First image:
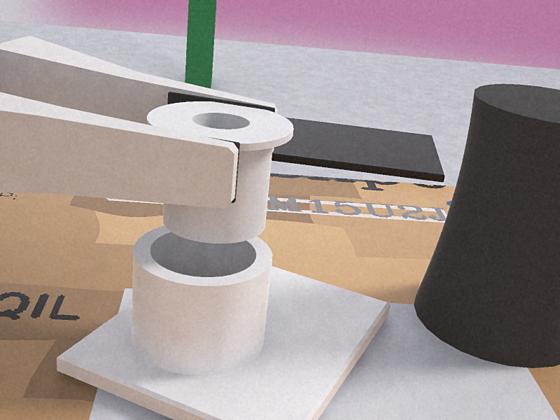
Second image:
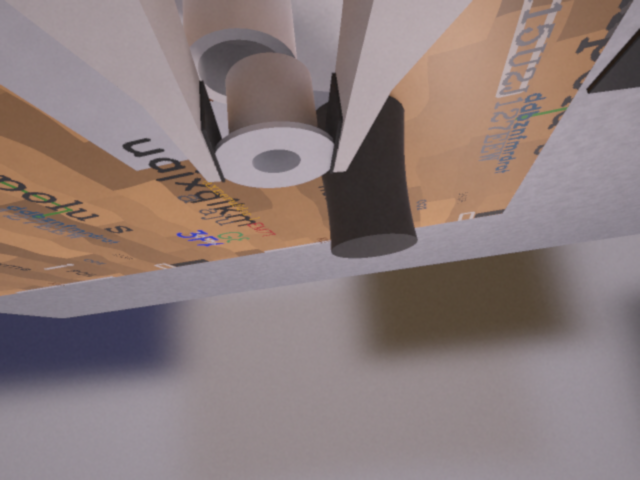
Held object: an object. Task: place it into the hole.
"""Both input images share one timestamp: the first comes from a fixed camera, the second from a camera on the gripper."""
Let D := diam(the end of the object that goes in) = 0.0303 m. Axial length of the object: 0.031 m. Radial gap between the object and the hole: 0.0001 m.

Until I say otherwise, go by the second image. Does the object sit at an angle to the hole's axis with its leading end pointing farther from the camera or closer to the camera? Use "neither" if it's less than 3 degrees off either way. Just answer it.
neither
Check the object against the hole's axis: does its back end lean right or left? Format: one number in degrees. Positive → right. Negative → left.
+1
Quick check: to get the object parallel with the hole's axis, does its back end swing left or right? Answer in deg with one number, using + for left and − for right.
+1
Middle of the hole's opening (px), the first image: (203, 251)
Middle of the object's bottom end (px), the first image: (214, 221)
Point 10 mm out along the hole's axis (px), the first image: (205, 219)
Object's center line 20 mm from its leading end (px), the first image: (218, 157)
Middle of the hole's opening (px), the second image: (242, 72)
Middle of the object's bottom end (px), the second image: (269, 83)
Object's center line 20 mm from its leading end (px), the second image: (273, 133)
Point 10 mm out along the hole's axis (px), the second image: (243, 95)
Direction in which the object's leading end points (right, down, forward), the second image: [-0.12, -0.95, 0.29]
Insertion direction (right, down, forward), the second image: [-0.10, -0.95, 0.28]
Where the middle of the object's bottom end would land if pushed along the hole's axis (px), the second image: (268, 70)
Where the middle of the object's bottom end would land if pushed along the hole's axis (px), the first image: (213, 238)
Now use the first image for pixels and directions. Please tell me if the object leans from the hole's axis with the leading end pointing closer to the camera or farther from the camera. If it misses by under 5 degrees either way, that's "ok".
ok
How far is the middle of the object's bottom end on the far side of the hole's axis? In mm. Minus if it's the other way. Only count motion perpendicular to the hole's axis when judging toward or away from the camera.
+8.8
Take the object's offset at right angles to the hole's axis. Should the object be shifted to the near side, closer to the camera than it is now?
Yes
